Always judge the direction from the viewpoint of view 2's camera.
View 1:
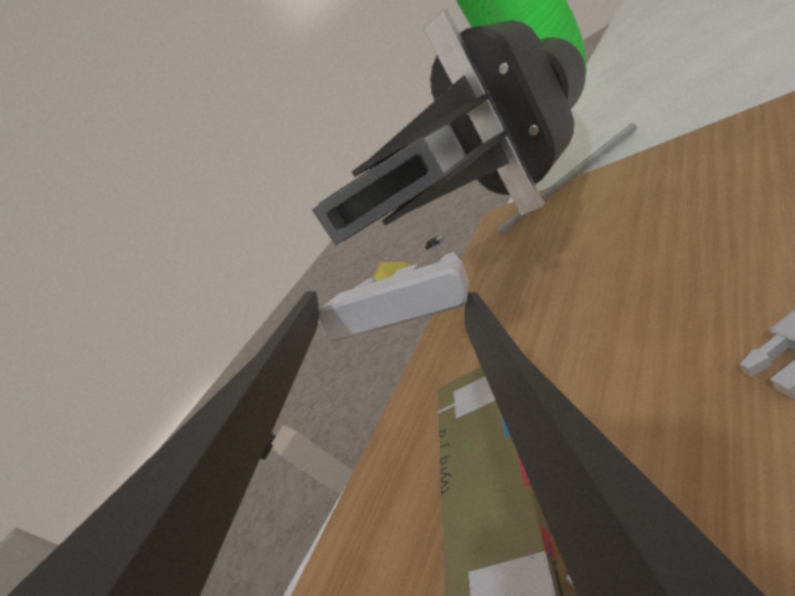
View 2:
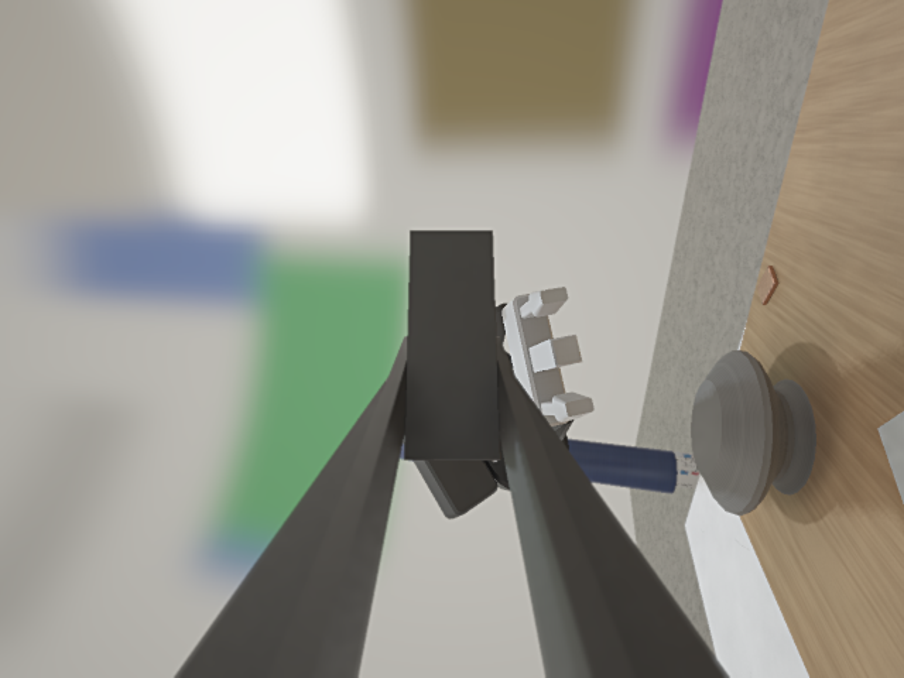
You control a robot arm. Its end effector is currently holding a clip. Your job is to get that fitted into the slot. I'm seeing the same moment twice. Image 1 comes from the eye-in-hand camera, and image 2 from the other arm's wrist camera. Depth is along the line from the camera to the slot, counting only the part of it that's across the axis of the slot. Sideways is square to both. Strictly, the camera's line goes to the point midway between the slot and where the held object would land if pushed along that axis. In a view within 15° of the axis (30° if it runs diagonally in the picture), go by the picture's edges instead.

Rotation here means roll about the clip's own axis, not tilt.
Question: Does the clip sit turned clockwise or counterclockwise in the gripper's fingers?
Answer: Clockwise
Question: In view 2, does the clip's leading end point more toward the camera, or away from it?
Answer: Toward
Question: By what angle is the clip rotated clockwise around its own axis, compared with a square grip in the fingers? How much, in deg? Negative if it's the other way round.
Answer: 21
